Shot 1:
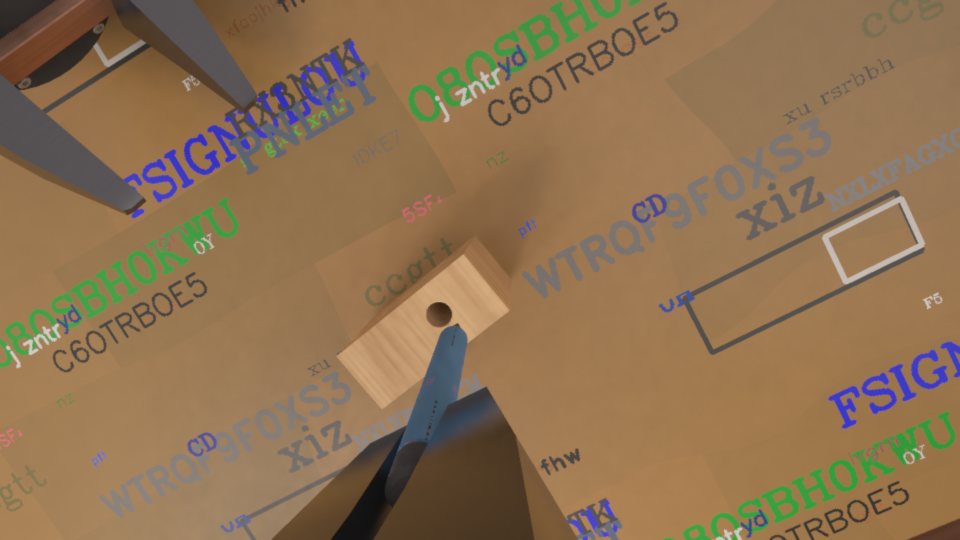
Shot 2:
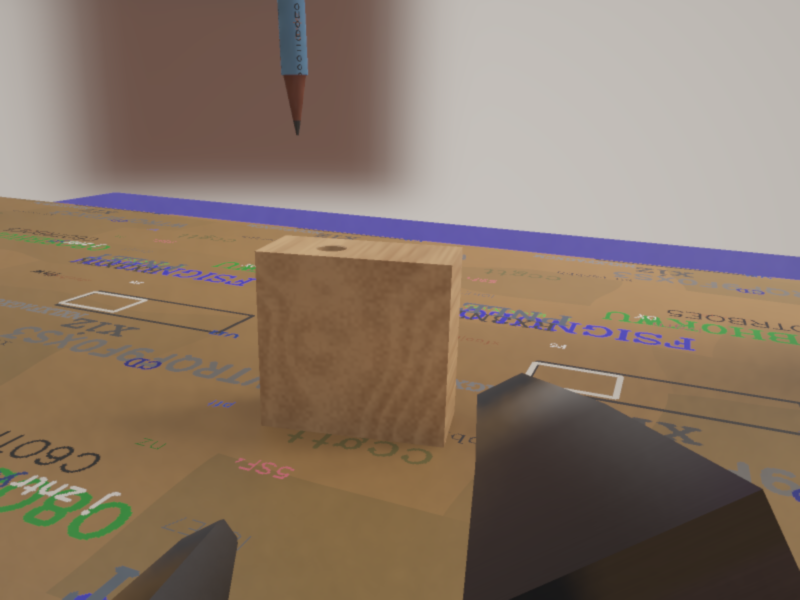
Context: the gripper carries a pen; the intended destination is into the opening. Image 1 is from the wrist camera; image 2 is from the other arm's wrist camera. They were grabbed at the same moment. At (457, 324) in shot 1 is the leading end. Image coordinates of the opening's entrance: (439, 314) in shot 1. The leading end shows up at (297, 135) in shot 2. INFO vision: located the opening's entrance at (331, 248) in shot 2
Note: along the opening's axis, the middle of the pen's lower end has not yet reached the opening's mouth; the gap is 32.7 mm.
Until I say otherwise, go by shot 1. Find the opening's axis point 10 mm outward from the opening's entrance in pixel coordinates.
(435, 321)

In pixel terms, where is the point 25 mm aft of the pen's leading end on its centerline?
(451, 348)

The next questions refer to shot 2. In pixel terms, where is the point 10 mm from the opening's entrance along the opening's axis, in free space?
(331, 215)

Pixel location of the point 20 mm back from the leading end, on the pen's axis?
(294, 63)

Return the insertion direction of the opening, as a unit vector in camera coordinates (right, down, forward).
[-0.03, 0.96, 0.28]

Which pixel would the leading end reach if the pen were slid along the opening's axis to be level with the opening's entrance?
(299, 244)

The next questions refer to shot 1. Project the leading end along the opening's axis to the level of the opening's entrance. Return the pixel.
(467, 300)

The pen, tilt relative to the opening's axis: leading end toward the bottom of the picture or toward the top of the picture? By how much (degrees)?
Down, 1 deg

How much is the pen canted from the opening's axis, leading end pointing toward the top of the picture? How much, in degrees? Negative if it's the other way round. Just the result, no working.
-1

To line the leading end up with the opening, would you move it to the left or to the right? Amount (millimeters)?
Left, 9.7 mm

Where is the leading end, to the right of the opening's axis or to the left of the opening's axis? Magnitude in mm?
Right, 9.7 mm

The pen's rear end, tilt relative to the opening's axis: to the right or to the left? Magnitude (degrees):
Right, 2 deg

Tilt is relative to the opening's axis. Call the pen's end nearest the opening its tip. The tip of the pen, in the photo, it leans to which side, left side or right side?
left

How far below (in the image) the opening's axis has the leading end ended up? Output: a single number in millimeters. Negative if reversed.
-5.3
